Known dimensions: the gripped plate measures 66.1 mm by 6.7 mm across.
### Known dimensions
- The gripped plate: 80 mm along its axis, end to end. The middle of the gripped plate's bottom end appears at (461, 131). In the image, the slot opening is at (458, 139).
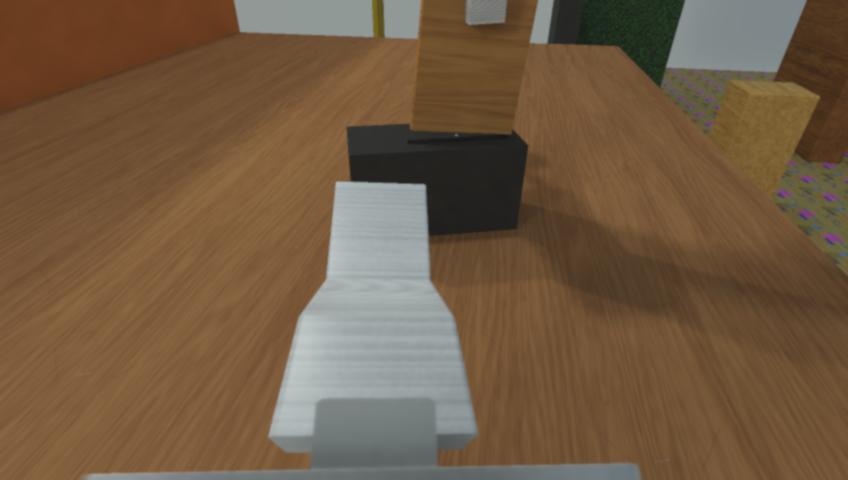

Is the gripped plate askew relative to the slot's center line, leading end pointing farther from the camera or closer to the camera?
Closer
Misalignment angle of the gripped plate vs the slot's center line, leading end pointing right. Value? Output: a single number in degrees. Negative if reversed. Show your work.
Leading end at (461, 131)
50 mm back along its center line: (473, 47)
If it were straight, that would be at (466, 48)
The difference has a component of 7.5 px right
At about 1.72 px/mm, that's 7.5 / 1.72 = 4.4 mm
Its upper end leans asin(4.4 / 50) = 5° that way, so its leading end points left
Final answer: -5
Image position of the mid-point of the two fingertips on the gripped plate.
(479, 18)
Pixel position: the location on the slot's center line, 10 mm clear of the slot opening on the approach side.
(459, 124)
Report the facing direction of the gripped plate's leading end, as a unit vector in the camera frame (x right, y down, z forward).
[-0.10, 0.86, 0.50]
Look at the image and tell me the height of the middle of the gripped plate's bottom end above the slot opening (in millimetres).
5.0
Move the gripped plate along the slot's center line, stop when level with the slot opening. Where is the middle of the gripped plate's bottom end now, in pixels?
(460, 138)
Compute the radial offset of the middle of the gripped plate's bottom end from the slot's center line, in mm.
1.8
